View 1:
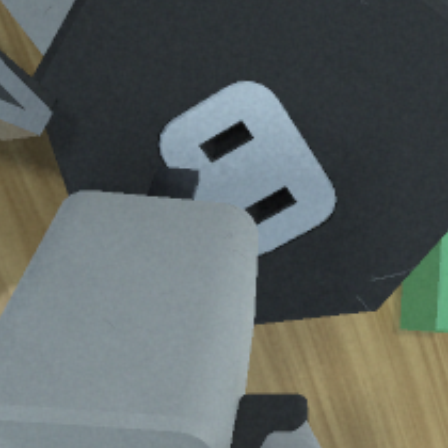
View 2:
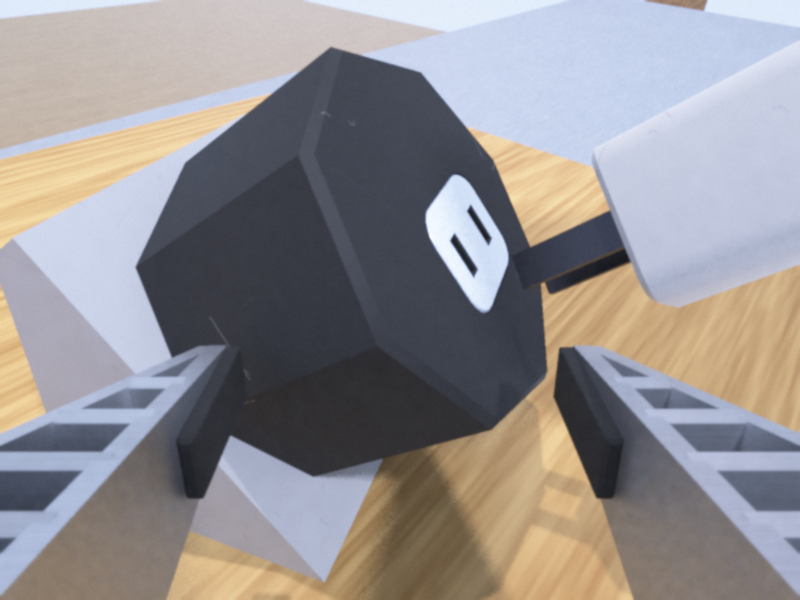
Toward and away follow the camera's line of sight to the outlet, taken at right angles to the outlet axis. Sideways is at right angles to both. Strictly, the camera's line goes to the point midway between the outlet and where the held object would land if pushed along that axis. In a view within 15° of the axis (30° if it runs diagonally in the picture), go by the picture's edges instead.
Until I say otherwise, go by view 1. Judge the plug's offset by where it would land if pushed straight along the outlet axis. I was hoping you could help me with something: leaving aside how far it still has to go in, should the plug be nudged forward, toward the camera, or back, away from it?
forward

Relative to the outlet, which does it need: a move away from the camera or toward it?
toward

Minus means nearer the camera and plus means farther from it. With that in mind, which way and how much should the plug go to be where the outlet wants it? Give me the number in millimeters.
-6.4 mm

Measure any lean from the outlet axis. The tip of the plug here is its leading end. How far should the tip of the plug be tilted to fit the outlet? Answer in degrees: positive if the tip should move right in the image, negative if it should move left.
+2°

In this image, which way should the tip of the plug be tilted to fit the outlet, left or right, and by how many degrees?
Right, 2 degrees

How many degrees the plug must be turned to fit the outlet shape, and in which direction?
37° counterclockwise

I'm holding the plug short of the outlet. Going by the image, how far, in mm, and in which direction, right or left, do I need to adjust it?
8.6 mm, right

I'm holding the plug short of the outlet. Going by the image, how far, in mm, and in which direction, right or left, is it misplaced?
8.6 mm, left

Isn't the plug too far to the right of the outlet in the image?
No
